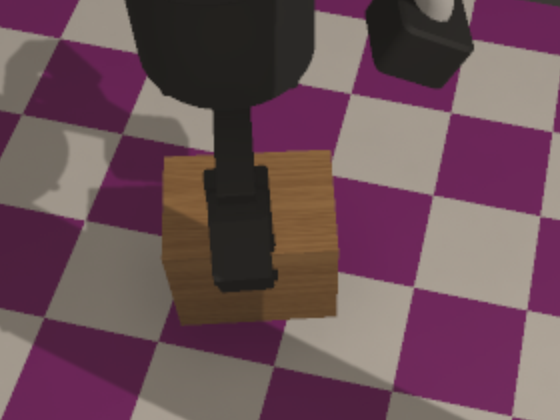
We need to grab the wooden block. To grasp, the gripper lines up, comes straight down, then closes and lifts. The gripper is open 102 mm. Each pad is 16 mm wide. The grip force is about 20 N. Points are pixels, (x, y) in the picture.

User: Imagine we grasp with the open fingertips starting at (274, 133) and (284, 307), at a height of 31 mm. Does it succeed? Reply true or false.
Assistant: true
